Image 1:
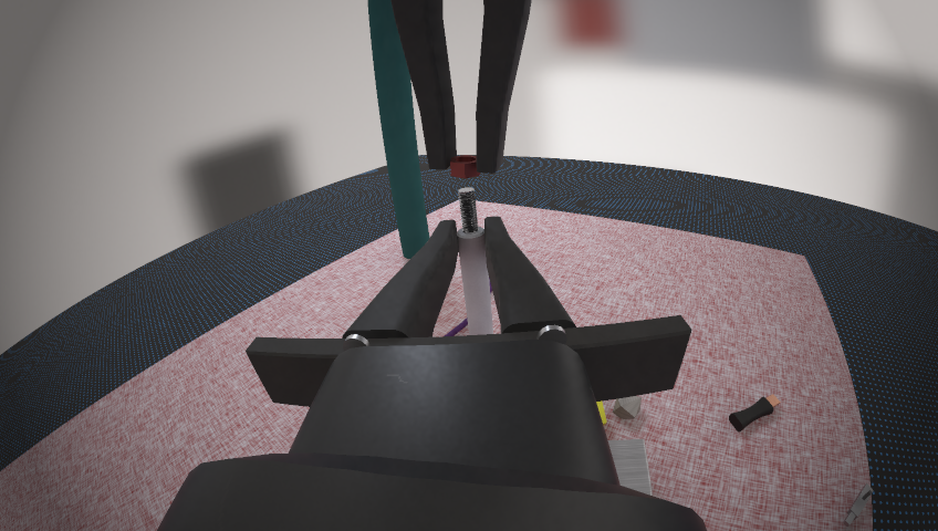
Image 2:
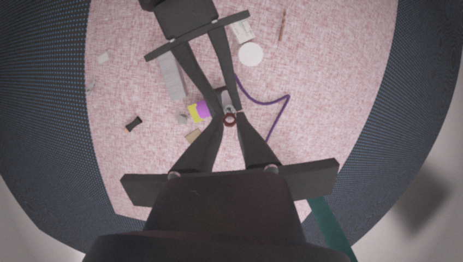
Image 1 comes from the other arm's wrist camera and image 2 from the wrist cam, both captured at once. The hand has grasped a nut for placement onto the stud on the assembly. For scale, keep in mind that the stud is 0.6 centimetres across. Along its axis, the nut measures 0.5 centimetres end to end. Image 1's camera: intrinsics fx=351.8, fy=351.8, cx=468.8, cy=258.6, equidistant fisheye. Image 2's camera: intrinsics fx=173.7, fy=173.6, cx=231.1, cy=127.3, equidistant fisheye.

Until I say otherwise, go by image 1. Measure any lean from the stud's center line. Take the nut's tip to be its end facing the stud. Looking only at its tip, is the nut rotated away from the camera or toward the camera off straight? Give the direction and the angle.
Away from the camera, 5°
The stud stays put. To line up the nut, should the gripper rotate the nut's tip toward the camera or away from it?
Rotate the tip 5° toward the camera.
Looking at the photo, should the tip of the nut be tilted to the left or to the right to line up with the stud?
To the right.
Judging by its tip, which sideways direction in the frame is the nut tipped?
Left
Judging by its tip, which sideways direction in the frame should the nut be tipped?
Right
